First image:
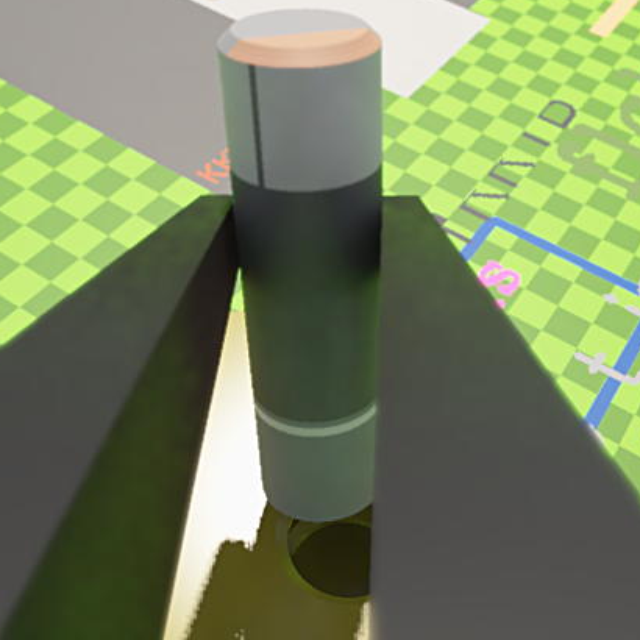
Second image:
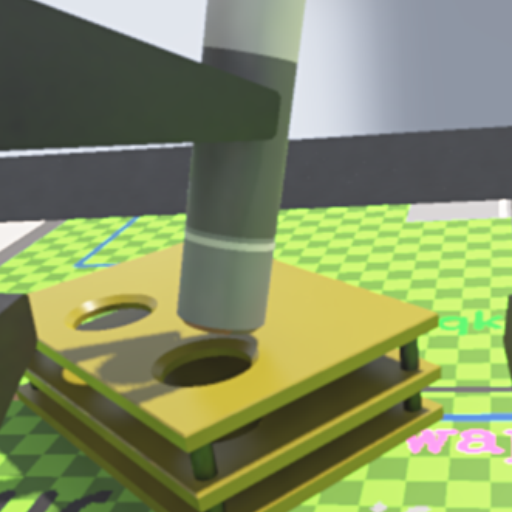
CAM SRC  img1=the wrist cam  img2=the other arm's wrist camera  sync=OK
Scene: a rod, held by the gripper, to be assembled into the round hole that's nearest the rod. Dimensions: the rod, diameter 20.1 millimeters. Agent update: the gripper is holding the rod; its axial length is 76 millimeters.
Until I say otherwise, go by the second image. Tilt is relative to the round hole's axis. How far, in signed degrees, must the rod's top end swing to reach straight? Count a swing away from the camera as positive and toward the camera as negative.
-7°
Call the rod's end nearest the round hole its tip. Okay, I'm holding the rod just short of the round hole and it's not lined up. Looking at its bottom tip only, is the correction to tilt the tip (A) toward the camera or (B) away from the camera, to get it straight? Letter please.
B
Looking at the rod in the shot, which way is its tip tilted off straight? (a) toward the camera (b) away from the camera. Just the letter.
a
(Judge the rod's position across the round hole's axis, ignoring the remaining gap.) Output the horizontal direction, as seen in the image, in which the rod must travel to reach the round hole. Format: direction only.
left
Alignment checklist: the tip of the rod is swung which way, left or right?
left
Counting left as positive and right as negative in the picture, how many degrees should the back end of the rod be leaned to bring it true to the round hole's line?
16°
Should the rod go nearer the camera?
Yes
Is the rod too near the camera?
No
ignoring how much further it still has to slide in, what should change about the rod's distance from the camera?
make it closer
